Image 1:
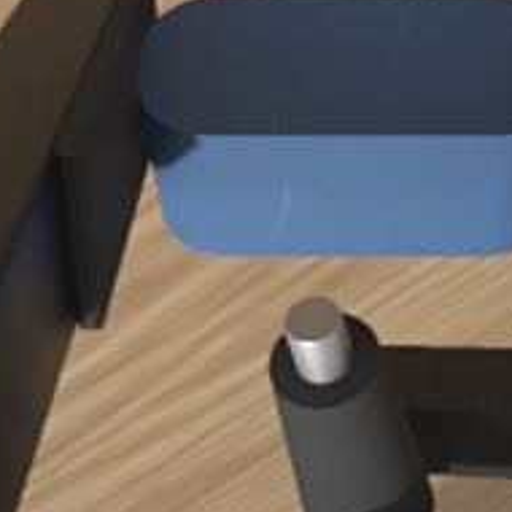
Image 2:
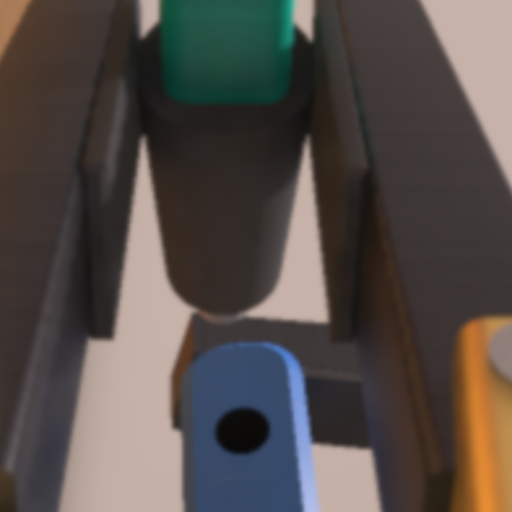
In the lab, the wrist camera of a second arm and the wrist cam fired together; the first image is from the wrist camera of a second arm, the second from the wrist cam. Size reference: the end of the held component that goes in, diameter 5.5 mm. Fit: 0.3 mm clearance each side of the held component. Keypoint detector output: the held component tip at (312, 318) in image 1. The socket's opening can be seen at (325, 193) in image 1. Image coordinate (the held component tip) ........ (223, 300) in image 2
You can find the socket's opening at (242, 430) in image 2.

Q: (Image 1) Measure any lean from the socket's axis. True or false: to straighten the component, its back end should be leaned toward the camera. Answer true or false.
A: false
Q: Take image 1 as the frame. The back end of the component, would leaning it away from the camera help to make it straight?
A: Yes
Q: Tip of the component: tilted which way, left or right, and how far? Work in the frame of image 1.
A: 9° to the left
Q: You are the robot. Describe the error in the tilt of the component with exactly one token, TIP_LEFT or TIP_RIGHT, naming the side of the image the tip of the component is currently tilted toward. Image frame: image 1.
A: TIP_LEFT
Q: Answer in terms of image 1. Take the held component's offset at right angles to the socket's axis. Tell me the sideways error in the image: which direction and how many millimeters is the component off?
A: Left, 1.5 mm
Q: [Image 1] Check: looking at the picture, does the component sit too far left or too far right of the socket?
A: Too far left
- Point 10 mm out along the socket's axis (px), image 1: (327, 262)
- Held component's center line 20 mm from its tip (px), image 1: (348, 437)
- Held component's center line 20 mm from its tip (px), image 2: (224, 175)
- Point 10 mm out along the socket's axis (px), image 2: (232, 371)
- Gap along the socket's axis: 19.1 mm
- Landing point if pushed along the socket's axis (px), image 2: (241, 418)
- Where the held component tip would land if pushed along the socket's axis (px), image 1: (306, 193)
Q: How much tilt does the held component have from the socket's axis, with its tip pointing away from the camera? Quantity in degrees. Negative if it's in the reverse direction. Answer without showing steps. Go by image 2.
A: 10
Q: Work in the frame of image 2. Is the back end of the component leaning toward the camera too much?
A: Yes
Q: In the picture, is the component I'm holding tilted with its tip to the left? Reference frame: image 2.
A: Yes
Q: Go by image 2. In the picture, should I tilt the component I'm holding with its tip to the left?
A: No
